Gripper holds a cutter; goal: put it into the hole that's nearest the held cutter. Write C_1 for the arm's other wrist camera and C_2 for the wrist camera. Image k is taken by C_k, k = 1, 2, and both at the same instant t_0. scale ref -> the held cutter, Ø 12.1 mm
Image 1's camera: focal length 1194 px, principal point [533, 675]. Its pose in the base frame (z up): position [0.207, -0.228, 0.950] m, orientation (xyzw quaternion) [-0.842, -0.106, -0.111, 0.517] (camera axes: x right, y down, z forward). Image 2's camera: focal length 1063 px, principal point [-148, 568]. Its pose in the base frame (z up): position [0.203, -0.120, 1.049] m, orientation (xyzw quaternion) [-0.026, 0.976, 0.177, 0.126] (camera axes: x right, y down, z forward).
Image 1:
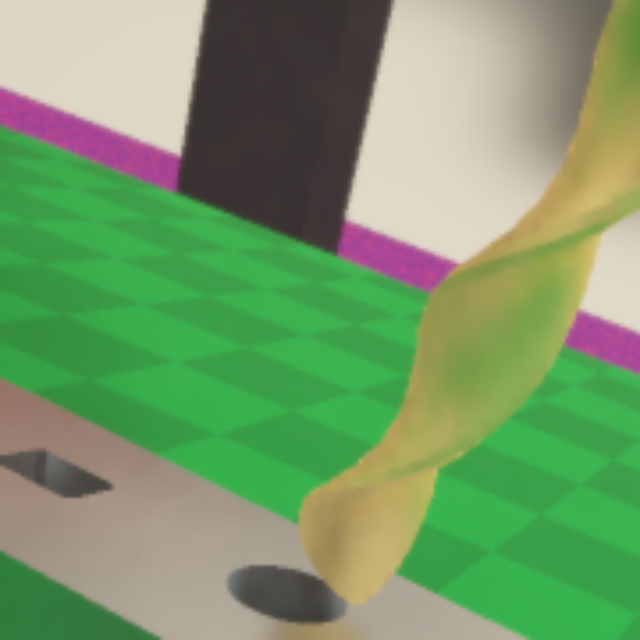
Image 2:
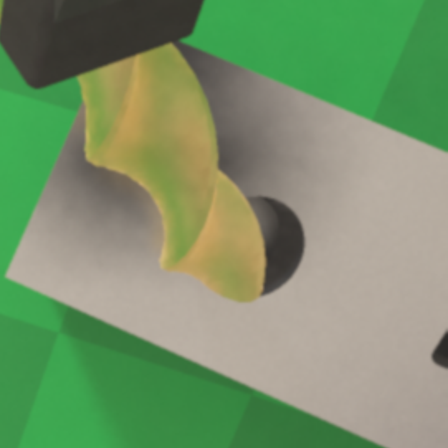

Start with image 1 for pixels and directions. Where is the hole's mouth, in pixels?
[287, 593]

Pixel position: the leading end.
[333, 560]

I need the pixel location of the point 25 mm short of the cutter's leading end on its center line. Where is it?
[434, 413]

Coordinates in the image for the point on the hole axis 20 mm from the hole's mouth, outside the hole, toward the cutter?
[328, 418]

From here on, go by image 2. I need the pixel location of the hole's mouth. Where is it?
[252, 248]

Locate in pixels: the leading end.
[223, 272]

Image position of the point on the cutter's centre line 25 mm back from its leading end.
[181, 193]

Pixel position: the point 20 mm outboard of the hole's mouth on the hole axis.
[266, 259]

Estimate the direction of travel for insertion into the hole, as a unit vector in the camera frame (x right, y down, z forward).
[0.26, -0.34, 0.91]

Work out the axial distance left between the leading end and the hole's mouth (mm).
4.1

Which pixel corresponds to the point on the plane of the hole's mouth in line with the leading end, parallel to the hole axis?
[221, 269]

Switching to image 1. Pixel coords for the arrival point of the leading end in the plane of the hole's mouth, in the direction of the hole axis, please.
[325, 593]

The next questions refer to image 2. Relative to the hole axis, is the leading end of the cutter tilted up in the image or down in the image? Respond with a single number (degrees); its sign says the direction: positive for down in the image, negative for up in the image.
23.7

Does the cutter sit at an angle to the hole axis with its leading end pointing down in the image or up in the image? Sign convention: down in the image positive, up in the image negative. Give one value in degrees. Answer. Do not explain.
23.7

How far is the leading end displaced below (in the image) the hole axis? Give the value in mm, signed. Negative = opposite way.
2.8

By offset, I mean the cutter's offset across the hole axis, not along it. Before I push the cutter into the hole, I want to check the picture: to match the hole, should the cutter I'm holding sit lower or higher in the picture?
higher

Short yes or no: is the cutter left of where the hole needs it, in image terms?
Yes

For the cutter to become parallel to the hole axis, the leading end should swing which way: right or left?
left

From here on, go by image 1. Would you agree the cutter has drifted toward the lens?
No

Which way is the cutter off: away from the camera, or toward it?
away
